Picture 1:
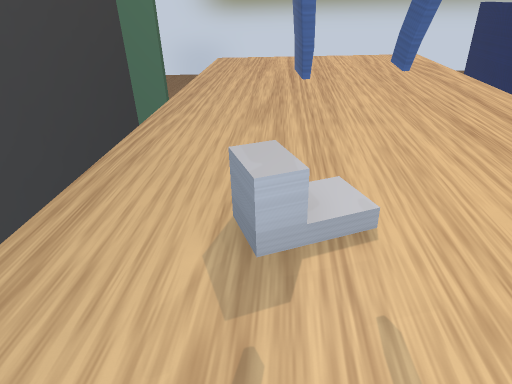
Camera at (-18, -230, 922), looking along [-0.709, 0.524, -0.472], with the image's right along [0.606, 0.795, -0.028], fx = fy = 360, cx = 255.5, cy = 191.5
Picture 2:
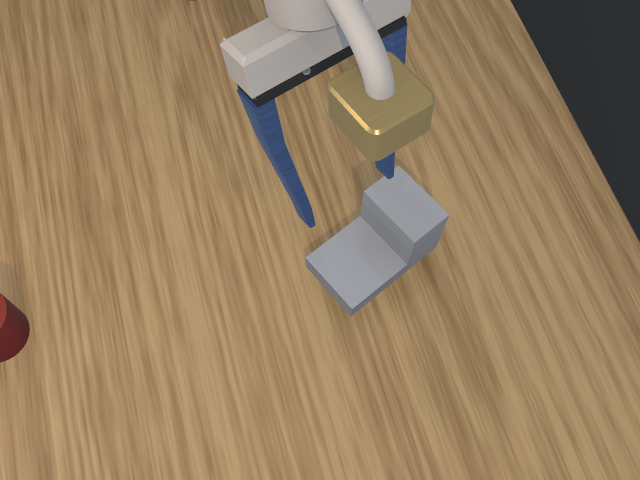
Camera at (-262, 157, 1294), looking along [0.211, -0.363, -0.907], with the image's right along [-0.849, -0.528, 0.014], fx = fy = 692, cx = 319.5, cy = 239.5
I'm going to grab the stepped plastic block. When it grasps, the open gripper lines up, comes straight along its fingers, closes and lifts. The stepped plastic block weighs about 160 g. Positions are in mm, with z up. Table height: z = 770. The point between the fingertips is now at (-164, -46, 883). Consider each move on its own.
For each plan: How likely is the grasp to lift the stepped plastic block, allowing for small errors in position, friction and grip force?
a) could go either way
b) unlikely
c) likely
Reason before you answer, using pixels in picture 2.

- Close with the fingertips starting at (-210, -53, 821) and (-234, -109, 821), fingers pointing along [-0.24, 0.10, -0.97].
Open fingertips: (400, 256) and (462, 215)
Their height above the table: 51 mm
Way in: clear.
The fingers overlap it by 10 mm from their tips.
Width at the pads: 36 mm
Once gripped, the pads press on it head-on.
Weight: about 160 g
Center of mass: (386, 234)
The pads can hold that.
Answer: c

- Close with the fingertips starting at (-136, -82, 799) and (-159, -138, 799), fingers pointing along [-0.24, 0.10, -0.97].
Open fingertips: (334, 194) and (393, 158)
Their height above the table: 29 mm
Way in: clear.
Between the pads: nothing. They close 13 mm to the side of it.
Answer: b

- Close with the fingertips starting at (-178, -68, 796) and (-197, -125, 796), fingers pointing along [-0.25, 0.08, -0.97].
Open fingertips: (370, 235) and (425, 192)
Their height above the table: 26 mm
Way in: clear.
The fingers overlap it by 36 mm from their tips.
Width at the pads: 36 mm
Once gripped, the pads press on it head-on.
Weight: about 160 g
Center of mass: (386, 234)
The pads can hold that.
Answer: c

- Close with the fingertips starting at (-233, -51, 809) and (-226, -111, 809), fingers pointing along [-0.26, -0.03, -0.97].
Open fingertips: (423, 279) and (451, 214)
Their height above the table: 39 mm
Way in: clear.
The fingers overlap it by 22 mm from their tips.
They meet a corner or a slope.
That's too steep for friction to hold.
Answer: b

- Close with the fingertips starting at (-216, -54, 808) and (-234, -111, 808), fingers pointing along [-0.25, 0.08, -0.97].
Open fingertips: (405, 265) and (461, 220)
Their height above the table: 38 mm
Way in: clear.
The fingers overlap it by 23 mm from their tips.
Width at the pads: 36 mm
Once gripped, the pads press on it head-on.
Weight: about 160 g
Center of mass: (386, 234)
The pads can hold that.
Answer: c
